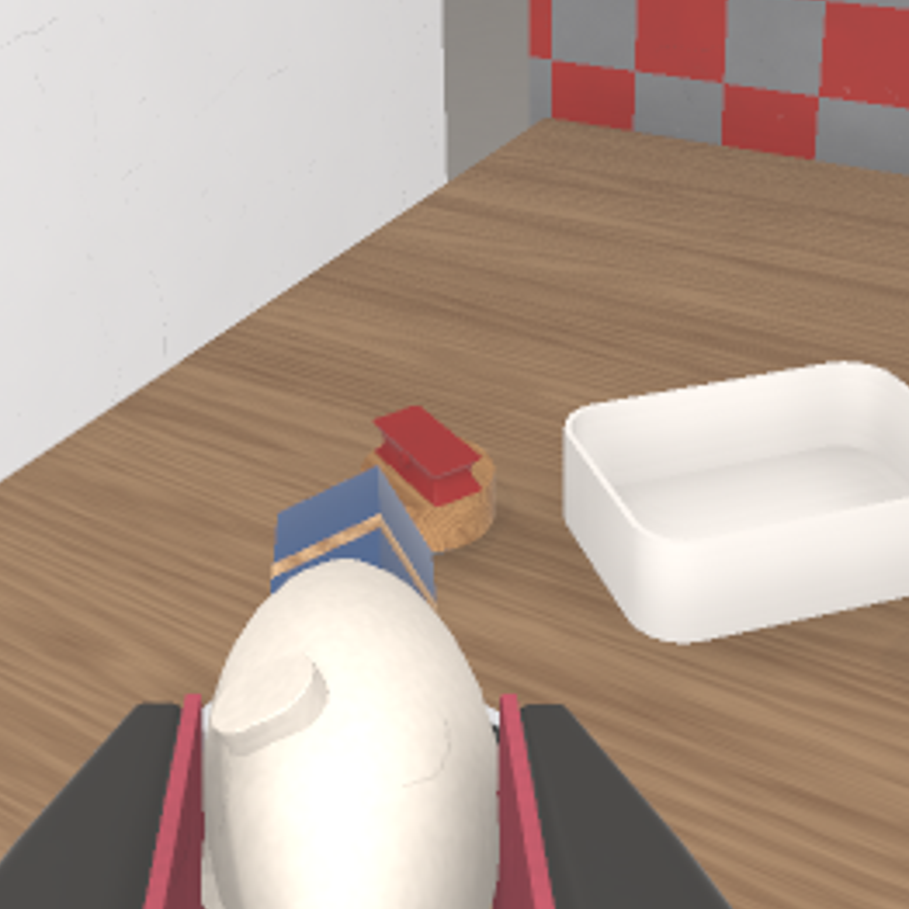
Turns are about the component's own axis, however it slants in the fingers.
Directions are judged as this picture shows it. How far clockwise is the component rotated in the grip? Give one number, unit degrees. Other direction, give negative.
-29.1
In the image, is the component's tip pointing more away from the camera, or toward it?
away
